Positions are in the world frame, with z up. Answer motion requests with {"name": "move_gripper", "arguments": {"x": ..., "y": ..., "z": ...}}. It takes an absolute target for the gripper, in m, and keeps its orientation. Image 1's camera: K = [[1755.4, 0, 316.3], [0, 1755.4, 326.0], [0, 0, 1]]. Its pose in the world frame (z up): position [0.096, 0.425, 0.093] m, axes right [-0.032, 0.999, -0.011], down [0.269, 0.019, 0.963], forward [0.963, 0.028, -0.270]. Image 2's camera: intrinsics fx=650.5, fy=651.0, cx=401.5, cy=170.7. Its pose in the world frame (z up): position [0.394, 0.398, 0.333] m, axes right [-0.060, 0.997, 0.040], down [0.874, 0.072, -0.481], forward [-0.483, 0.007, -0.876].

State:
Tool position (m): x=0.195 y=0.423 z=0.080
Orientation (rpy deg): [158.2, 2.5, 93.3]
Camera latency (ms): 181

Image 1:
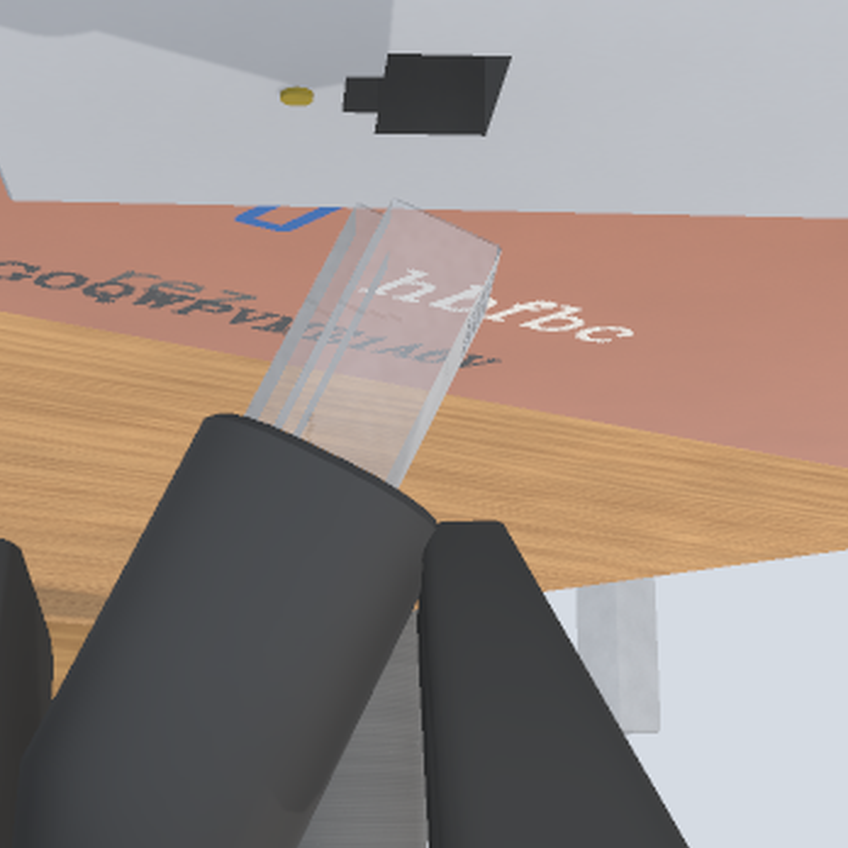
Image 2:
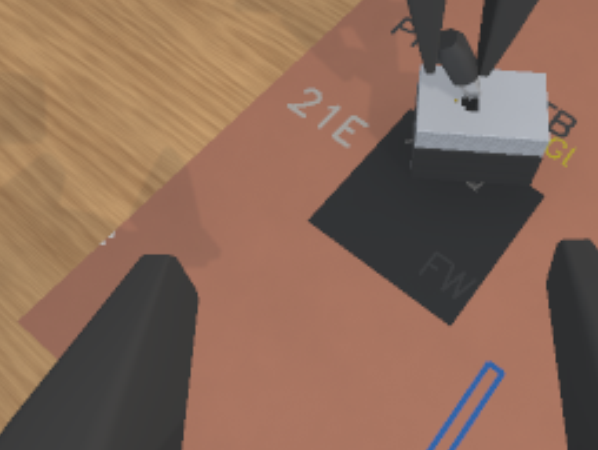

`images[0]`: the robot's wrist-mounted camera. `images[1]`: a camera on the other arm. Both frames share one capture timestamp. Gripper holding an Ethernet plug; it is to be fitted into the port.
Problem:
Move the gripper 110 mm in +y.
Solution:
{"name": "move_gripper", "arguments": {"x": 0.195, "y": 0.533, "z": 0.080}}
